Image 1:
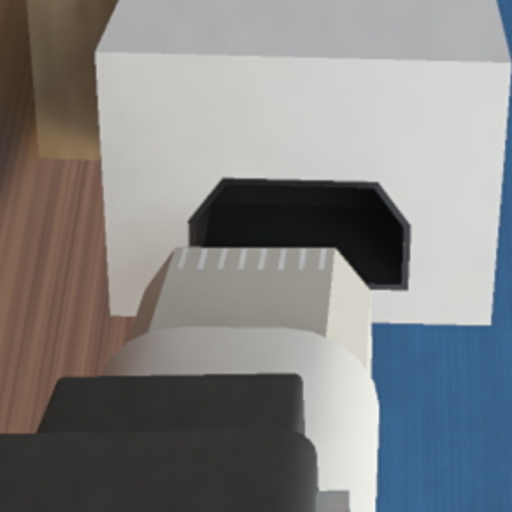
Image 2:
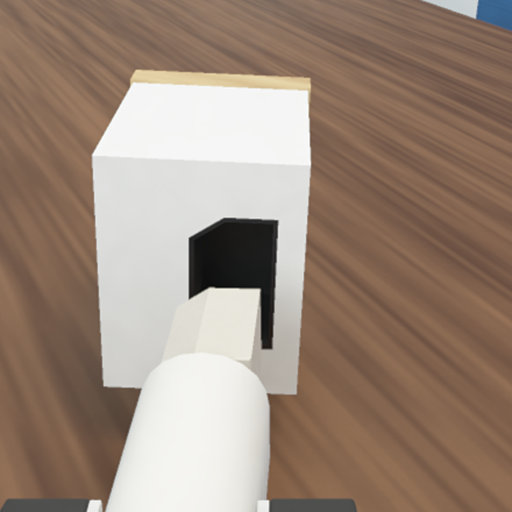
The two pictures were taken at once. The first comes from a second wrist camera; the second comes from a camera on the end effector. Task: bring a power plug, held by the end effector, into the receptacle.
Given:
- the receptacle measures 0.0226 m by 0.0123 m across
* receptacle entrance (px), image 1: (299, 234)
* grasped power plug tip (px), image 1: (258, 299)
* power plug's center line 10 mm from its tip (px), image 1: (245, 362)
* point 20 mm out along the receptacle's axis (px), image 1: (289, 354)
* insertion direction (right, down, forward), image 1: [0.01, -0.38, 0.92]
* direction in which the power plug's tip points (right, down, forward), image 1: [0.04, -0.35, 0.94]
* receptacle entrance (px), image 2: (232, 285)
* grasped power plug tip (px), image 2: (220, 351)
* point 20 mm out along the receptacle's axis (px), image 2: (222, 362)
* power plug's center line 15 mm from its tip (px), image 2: (207, 422)
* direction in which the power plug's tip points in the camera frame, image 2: [0.04, -0.43, 0.90]
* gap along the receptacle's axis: 13 mm
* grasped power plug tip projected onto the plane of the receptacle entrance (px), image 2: (227, 303)
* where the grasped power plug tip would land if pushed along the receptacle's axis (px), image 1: (267, 227)

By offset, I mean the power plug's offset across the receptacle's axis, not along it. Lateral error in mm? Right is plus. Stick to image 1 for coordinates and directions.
-4 mm

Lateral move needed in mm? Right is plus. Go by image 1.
4 mm

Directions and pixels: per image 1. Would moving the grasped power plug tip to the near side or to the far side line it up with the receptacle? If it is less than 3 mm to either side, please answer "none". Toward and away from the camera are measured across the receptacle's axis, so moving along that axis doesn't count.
none

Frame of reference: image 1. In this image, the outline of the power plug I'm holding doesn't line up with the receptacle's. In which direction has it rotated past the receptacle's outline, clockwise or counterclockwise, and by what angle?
Counterclockwise, 3°.

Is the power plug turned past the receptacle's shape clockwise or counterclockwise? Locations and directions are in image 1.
counterclockwise

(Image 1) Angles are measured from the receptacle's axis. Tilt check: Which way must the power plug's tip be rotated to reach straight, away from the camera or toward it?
The tip must be rotated 2° toward the camera.

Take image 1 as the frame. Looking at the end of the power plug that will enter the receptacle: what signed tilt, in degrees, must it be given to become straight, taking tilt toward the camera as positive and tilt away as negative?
2°
